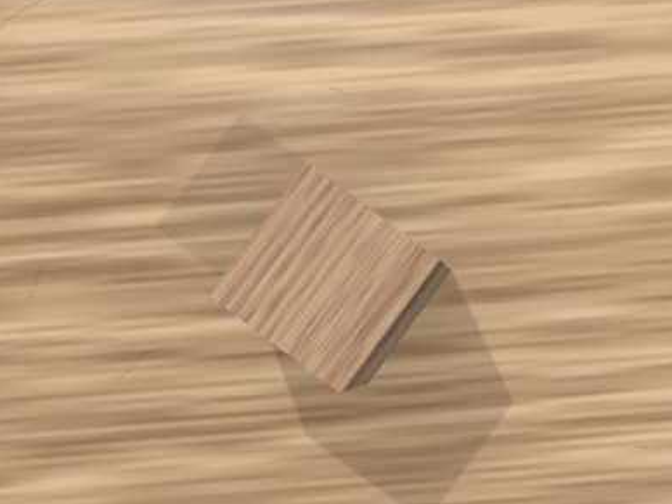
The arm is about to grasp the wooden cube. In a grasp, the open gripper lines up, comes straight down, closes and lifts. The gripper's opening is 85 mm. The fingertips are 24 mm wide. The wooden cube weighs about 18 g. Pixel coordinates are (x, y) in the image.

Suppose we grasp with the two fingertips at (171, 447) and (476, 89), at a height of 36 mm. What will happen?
The fingers miss it, and close on air.
